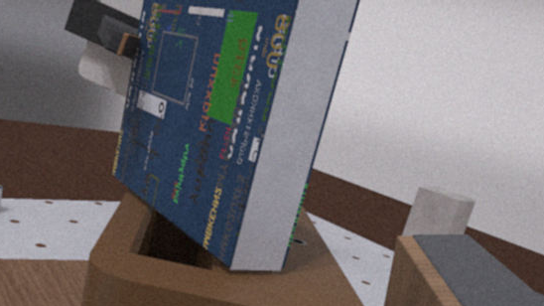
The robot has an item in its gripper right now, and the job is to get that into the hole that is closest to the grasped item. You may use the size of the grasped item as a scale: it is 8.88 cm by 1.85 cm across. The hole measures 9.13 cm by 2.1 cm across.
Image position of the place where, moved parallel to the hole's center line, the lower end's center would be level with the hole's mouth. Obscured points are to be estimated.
[182, 220]
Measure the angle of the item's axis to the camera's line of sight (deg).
75.0°
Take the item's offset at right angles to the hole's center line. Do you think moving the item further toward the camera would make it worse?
Yes
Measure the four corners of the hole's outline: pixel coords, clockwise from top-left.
[162, 182], [212, 193], [213, 268], [137, 251]
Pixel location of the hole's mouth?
[182, 216]
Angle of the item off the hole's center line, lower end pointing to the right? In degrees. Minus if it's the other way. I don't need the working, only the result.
0.0
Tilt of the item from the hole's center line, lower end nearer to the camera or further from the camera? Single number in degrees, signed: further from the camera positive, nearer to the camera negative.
0.0
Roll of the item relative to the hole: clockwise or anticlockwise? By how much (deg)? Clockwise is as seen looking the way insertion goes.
Anticlockwise, 29.1°
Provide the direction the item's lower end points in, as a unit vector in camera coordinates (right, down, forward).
[-0.21, 0.93, 0.31]
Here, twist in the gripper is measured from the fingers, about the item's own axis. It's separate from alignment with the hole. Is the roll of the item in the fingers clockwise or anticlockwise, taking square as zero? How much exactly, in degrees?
Anticlockwise, 29.1°
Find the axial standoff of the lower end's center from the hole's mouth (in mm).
1.6 mm
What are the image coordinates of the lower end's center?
[183, 215]
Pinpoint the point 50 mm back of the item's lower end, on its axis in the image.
[218, 60]
